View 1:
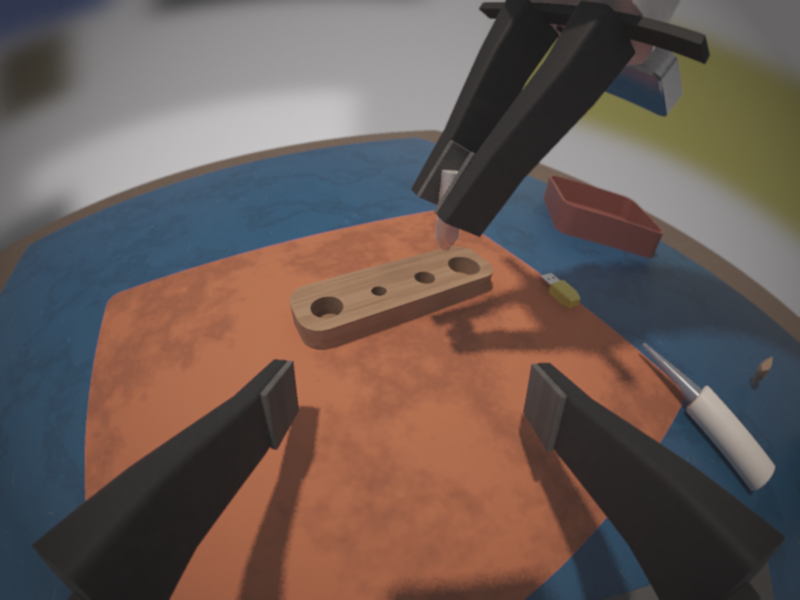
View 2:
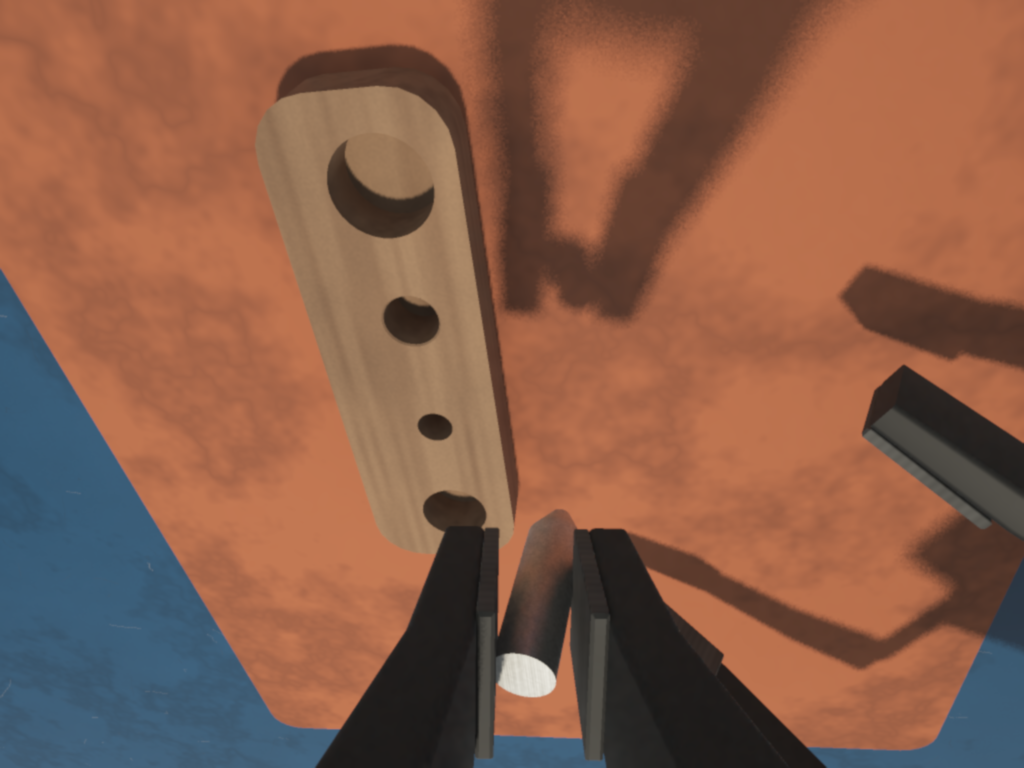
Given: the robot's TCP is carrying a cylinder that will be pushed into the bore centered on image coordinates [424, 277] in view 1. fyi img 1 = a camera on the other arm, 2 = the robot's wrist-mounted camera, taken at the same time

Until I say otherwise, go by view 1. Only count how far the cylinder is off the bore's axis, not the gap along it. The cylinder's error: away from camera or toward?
Toward the camera.
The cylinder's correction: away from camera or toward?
Away from the camera.
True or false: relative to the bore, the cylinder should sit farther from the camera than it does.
True
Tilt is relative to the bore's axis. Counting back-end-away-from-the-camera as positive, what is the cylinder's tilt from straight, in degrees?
8.2 degrees
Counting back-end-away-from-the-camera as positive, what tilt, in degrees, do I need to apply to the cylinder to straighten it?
-8.2 degrees
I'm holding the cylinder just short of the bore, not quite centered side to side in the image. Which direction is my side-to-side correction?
Leftward.
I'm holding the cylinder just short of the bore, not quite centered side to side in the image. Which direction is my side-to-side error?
Rightward.
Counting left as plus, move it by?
8.0 mm
